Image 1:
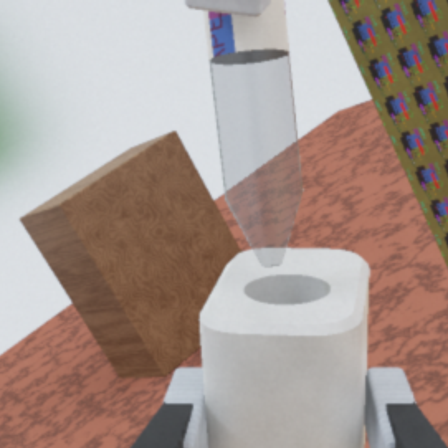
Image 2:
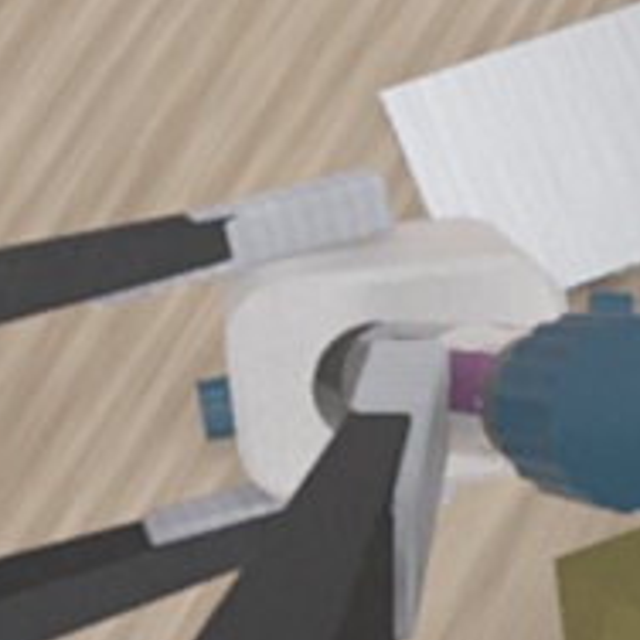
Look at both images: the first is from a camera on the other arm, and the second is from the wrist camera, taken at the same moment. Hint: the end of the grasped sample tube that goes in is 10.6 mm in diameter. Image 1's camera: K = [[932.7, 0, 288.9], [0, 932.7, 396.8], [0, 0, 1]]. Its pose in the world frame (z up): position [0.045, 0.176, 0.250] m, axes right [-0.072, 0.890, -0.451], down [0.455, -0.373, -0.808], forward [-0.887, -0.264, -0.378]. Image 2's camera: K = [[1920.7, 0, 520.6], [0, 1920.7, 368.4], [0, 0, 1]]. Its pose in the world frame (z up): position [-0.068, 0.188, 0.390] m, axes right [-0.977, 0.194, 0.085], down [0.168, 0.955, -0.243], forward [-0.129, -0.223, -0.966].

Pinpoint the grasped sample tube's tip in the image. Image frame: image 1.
x=271, y=266
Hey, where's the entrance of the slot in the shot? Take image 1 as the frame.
x=287, y=288
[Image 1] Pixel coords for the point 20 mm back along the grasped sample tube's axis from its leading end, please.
x=255, y=115
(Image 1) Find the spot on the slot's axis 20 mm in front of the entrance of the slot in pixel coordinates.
x=284, y=144
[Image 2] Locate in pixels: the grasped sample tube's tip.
x=364, y=375
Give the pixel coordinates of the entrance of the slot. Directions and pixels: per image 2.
x=377, y=385
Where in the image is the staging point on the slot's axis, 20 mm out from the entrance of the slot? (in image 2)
x=398, y=434
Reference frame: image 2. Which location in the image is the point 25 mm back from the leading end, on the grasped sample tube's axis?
x=464, y=390
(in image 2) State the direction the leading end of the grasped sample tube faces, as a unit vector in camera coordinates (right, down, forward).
[-0.40, -0.04, 0.92]
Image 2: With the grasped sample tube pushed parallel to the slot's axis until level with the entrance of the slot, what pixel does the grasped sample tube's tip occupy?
x=361, y=367
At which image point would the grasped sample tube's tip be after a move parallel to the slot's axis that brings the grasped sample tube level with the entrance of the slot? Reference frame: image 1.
x=272, y=291
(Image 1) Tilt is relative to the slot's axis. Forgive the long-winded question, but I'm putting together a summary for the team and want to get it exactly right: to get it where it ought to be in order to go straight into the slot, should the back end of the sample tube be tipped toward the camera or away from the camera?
Toward
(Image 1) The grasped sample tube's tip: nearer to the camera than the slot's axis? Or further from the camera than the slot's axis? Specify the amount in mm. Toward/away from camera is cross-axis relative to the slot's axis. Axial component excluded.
nearer, 1.0 mm
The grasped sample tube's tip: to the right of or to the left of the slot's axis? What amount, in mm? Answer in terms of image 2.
left, 1.5 mm
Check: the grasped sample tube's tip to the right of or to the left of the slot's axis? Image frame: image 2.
left
